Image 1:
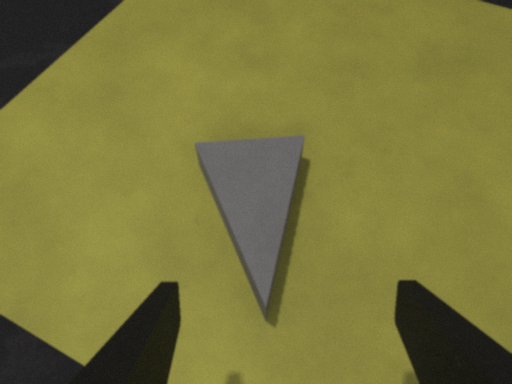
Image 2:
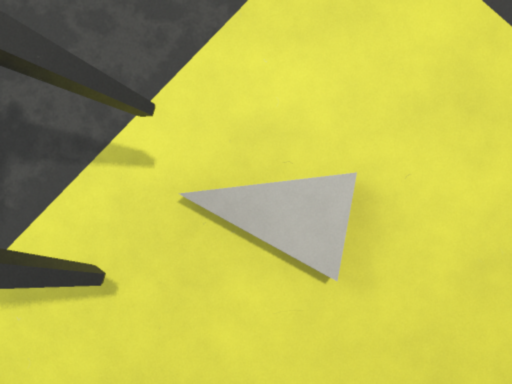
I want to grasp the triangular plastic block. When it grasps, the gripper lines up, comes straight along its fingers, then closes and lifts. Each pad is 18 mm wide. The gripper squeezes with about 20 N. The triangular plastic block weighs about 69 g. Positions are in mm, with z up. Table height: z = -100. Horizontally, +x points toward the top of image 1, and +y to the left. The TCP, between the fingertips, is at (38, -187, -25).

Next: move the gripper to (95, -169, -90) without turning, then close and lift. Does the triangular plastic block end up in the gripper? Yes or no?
Yes

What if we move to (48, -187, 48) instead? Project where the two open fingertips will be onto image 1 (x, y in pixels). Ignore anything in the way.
(134, 150) and (470, 147)

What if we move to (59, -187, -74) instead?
(199, 293) and (361, 292)

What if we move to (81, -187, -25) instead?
(189, 198) and (377, 196)

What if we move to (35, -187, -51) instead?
(189, 329) and (380, 328)

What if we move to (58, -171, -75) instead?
(165, 295) and (327, 294)

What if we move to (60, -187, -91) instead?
(203, 303) and (354, 302)
